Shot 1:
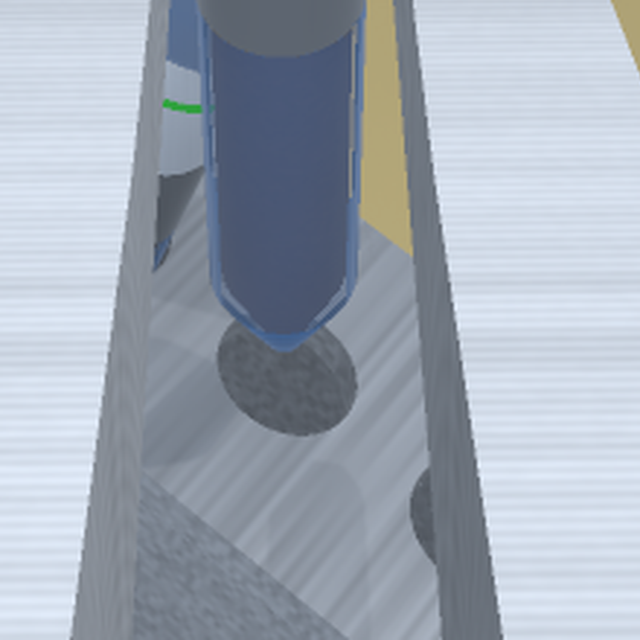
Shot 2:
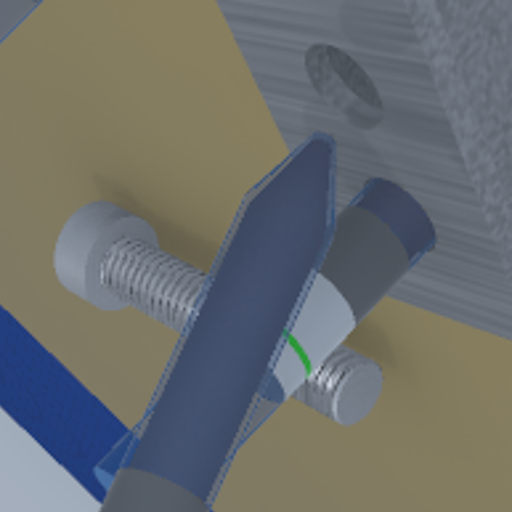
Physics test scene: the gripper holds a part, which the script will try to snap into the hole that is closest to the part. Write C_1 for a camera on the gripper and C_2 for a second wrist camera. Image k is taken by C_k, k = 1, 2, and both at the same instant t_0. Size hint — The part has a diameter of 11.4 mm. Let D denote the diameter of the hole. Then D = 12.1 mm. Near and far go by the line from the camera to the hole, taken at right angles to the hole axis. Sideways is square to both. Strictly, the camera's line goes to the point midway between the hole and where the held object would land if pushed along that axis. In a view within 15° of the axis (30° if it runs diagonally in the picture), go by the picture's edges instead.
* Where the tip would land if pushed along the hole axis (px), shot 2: (363, 99)
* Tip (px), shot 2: (324, 139)
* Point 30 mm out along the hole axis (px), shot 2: (168, 268)
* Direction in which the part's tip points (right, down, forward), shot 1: [0.00, 0.67, 0.74]
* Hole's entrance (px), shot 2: (343, 87)

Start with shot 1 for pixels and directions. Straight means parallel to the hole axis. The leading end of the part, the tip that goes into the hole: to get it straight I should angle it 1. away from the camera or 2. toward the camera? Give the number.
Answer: 2

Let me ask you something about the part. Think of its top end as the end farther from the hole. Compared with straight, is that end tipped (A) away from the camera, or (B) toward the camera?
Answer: B
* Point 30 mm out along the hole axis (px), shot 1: (413, 149)

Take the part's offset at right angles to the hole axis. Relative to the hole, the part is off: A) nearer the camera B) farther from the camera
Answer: A

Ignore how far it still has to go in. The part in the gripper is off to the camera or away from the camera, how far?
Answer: To the camera, 3 mm.
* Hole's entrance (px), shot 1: (287, 370)

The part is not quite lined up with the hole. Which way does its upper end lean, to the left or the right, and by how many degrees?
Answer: To the left, 14°
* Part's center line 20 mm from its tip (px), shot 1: (283, 198)
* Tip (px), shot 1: (284, 336)
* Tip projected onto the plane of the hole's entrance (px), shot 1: (258, 382)
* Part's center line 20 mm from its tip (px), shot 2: (254, 291)
